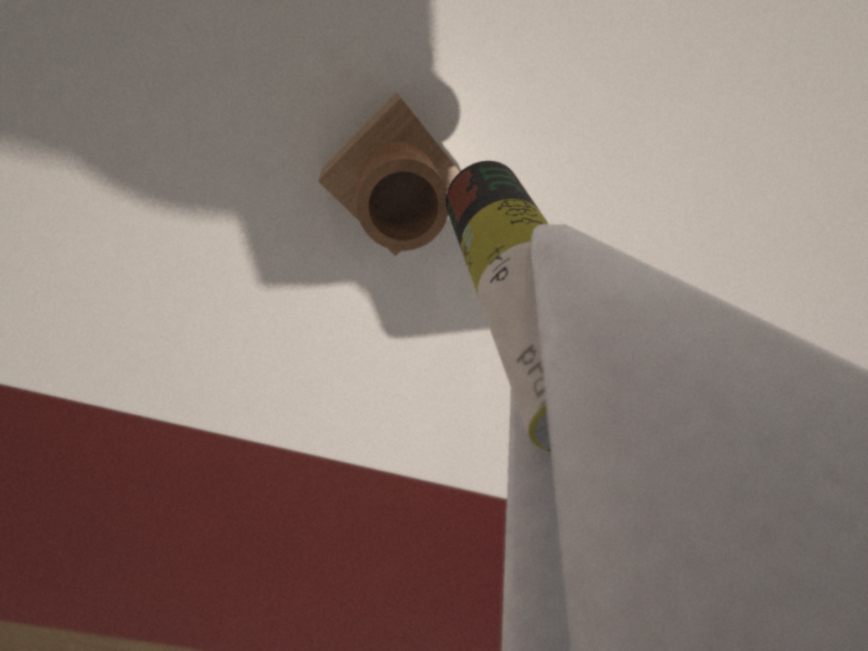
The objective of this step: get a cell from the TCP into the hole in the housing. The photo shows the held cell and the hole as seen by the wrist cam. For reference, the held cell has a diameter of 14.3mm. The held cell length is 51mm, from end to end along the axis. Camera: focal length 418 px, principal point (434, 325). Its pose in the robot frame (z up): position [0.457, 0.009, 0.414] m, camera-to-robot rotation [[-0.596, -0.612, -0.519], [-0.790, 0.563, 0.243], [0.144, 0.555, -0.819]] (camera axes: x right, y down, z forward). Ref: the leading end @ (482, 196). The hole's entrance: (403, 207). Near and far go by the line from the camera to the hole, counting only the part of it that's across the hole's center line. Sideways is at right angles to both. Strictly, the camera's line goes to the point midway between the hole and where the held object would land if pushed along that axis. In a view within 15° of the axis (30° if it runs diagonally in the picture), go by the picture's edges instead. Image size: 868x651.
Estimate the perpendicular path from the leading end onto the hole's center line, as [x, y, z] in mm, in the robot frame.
[4.8, 14.2, 0.0]
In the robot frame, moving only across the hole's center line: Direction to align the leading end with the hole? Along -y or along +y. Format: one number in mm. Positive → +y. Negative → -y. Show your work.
Move right ≈ -14.9 mm, along [-0.18, -0.98, 0.00]
Move to the far side ≈ -2.2 mm, along [-0.98, 0.18, 0.00]
y: -14.9 × -0.98 + -2.2 × 0.18 = 14.2 mm
=> 14.2
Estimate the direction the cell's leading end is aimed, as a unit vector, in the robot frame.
[0.15, -0.09, -0.98]
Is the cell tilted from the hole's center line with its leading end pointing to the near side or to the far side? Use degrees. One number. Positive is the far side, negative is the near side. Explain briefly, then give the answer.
Leading end at (482, 196)
20 mm back along its center line: (512, 257)
If it were straight, that would be at (513, 237)
The difference has a component of 18.3 px to the far side
At about 5.7 px/mm, that's 18.3 / 5.7 = 3.2 mm
Its rear end leans asin(3.2 / 20) = 9° that way, so its leading end points to the near side
=> -9
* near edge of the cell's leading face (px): (468, 164)
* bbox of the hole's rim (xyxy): [368, 171, 438, 240]
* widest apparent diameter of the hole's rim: 70 px
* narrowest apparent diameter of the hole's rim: 69 px
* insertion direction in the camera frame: [-0.14, -0.55, 0.82]
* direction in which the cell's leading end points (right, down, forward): [-0.16, -0.69, 0.71]
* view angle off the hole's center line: 19°
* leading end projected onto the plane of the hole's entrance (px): (470, 182)
